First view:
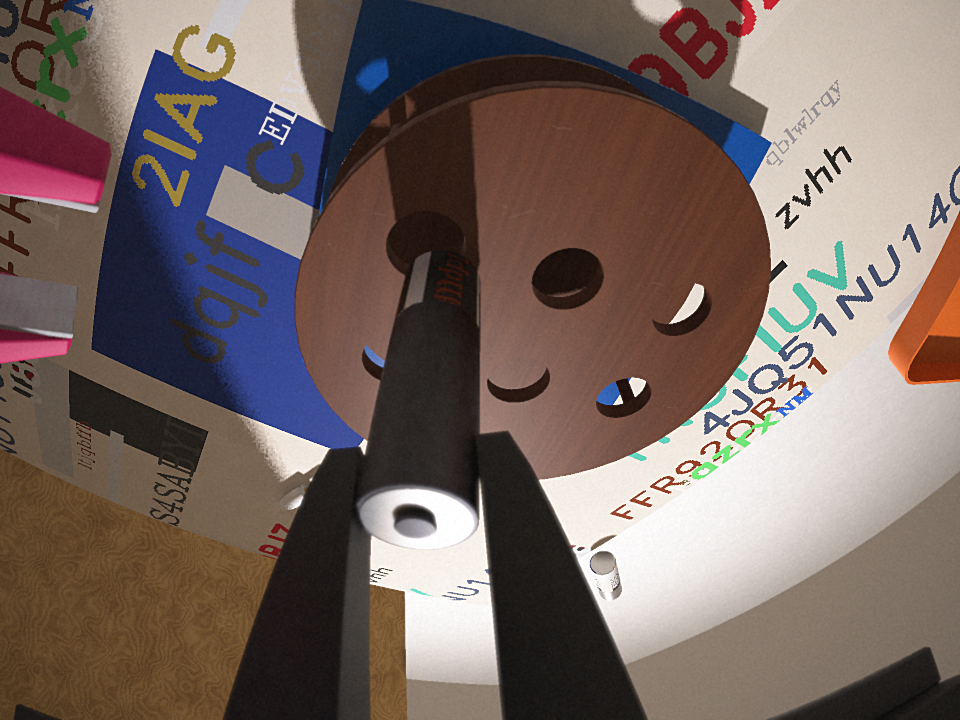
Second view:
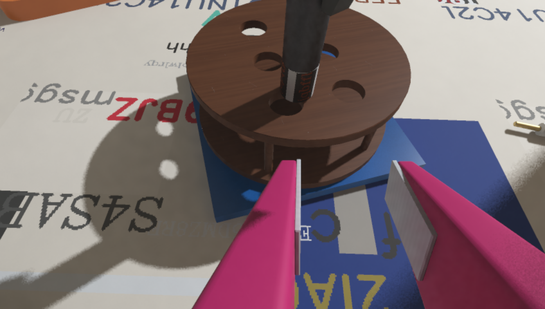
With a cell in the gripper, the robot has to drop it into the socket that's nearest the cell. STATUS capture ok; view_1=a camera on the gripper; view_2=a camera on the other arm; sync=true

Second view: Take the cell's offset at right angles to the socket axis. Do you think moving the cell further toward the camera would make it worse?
No
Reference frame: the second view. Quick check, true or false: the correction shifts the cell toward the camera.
True
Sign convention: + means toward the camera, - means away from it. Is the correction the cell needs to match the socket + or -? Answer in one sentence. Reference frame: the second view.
The correction is +.
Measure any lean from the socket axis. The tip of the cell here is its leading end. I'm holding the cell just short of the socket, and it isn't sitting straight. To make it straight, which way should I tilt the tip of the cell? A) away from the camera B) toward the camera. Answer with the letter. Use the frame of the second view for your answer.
B
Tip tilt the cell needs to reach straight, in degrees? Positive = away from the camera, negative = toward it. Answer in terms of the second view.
-5°
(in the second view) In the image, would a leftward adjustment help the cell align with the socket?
Yes
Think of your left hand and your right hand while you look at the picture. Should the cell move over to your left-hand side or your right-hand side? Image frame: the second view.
It should move over to the left-hand side.
